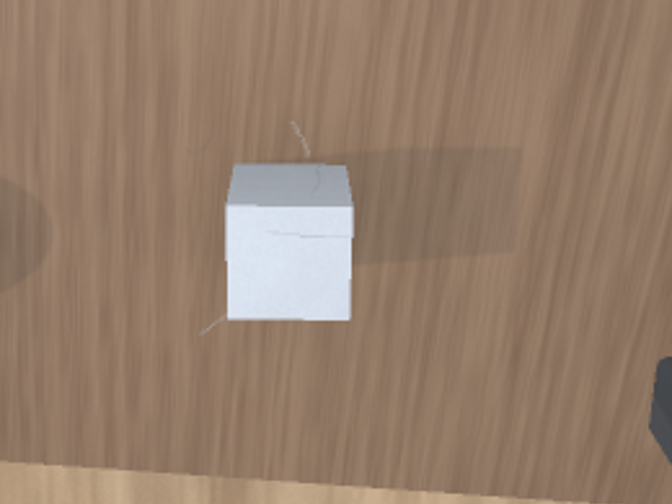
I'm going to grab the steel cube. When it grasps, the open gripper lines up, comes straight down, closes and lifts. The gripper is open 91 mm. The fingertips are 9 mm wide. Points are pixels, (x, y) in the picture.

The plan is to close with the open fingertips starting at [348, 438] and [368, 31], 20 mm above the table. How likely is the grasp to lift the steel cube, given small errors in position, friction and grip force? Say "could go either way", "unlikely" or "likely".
could go either way
